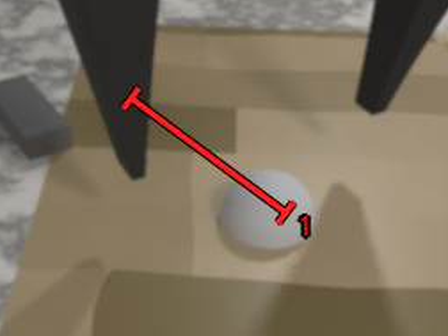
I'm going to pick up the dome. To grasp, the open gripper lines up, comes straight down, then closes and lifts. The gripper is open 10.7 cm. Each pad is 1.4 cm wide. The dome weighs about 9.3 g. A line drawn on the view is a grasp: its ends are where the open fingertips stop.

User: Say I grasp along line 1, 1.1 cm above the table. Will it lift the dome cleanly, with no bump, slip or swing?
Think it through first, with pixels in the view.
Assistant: Open fingertips: [131, 98] and [285, 212]
Way in: a finger hits the dome at [290, 204].
Answer: No.
